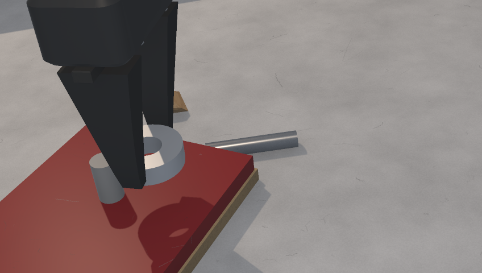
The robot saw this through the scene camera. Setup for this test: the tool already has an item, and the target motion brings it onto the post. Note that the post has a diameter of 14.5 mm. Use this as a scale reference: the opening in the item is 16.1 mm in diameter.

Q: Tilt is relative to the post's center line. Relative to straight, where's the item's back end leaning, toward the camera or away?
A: It's leaning toward the camera.
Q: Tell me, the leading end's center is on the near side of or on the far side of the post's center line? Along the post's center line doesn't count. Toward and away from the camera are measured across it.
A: near side
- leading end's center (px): (149, 162)
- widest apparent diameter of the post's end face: 27 px
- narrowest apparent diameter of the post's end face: 15 px
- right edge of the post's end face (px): (115, 156)
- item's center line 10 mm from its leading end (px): (147, 147)
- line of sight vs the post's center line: 55.5 degrees
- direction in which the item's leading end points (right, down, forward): [0.07, 0.79, 0.60]
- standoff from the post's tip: 1 mm
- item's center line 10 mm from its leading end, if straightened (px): (146, 147)
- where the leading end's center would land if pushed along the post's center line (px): (150, 164)
